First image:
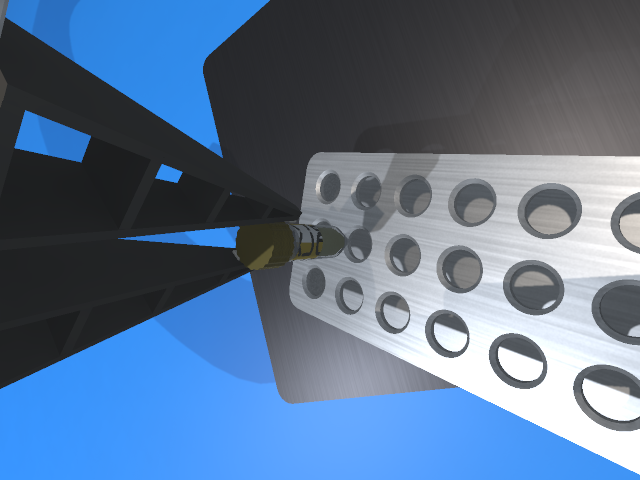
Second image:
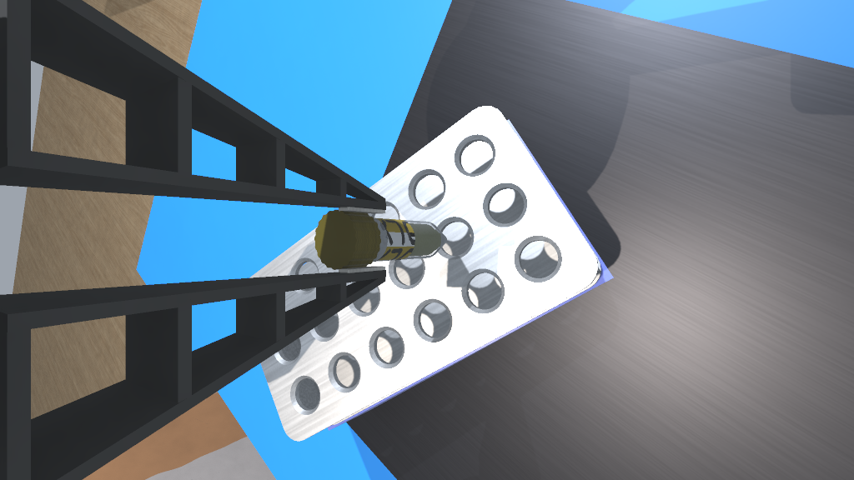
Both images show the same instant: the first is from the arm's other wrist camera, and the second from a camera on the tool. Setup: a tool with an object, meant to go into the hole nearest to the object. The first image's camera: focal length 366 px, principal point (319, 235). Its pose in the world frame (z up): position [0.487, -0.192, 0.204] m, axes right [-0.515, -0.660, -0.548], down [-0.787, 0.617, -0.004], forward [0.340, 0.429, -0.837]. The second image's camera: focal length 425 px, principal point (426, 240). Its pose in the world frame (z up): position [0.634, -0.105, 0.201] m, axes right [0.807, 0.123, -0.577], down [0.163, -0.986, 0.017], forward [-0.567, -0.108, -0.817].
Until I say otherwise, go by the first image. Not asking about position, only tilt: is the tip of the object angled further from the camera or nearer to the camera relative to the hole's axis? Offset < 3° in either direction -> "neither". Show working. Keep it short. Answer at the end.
Tip at (345, 241)
50 mm back along its center line: (275, 243)
If it were straight, that would be at (258, 237)
The difference has a component of 15.4 px nearer to the camera
At about 1.6 px/mm, that's 15.4 / 1.6 = 9.6 mm
Its rear end leans asin(9.6 / 50) = 11° that way, so its tip points further from the camera
Answer: Further
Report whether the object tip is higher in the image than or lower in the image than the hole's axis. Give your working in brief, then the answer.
Tip at (345, 241), hole at (357, 244)
Gap along the axis ≈ 10.4 mm
Pushed straight in, it lands at (359, 241)
Its miss has a component of 2.2 px toward the top of the picture
Scale that way ≈ 2.01 px/mm
Offset = 2.2 / 2.01 = 1.1 mm
Answer: Higher
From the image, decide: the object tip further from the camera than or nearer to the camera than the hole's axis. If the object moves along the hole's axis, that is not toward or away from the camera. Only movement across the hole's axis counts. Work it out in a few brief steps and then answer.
The first image: tip at (345, 241), hole at (357, 244)
The second image: tip at (443, 239), hole at (453, 238)
Let g be the gap along the axis, d the offset away from the first image's camera, and s the offset downward in the first image
s ≈ -1.1 mm
In the first image it looks 5.5 mm out along the axis: 0.64 g + 0.77 d = 5.5
In the second image it looks 3.8 mm out along the axis: 0.37 g - 0.52 d + 0.77 s = 3.8
Solving: g = 10.4 mm, d = -1.5 mm
Answer: Nearer
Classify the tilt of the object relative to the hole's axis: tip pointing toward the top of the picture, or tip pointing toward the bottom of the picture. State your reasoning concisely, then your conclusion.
Tip at (345, 241)
50 mm back along its center line: (275, 243)
If it were straight, that would be at (258, 237)
The difference has a component of 5.0 px toward the bottom of the picture
At about 2.68 px/mm, that's 5.0 / 2.68 = 1.9 mm
Its rear end leans asin(1.9 / 50) = 2° that way, so its tip points toward the top of the picture
Answer: Up
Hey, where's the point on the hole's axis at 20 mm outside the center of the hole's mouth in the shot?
(329, 242)
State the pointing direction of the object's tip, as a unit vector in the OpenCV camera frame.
[0.57, 0.00, 0.82]
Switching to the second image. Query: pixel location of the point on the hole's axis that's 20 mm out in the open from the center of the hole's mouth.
(435, 232)
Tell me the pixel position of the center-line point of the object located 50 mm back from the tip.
(360, 239)
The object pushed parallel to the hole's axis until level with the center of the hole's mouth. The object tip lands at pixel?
(452, 242)
